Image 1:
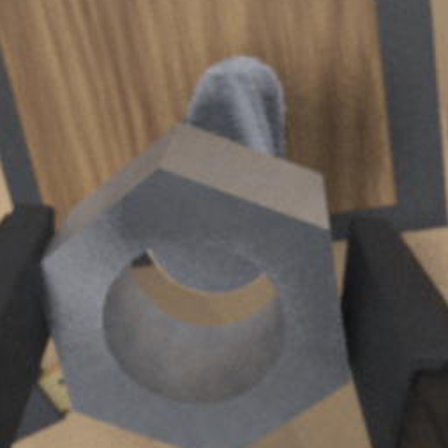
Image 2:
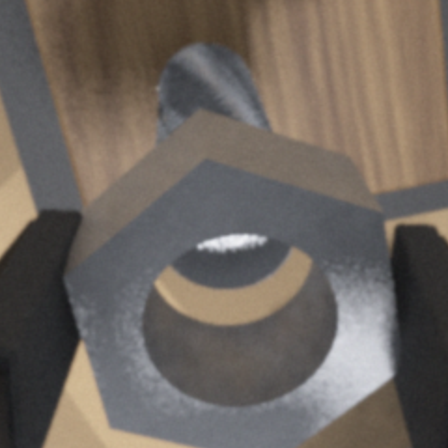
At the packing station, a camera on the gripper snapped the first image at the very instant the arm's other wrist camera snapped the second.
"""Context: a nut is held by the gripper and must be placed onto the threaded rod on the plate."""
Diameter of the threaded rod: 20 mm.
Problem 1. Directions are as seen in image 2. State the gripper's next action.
It's lined up and straight, so slide it straight on.
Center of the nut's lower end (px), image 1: (207, 258)
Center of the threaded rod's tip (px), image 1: (212, 234)
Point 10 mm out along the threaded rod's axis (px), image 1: (205, 268)
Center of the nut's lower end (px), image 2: (230, 252)
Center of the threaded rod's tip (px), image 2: (227, 227)
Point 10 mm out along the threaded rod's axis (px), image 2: (232, 261)
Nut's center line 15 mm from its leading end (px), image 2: (239, 315)
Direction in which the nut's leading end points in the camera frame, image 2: [-0.10, -0.38, 0.92]
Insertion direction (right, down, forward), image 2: [-0.10, -0.37, 0.92]
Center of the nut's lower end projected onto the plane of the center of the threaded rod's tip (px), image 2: (227, 227)
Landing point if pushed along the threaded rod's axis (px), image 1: (212, 234)
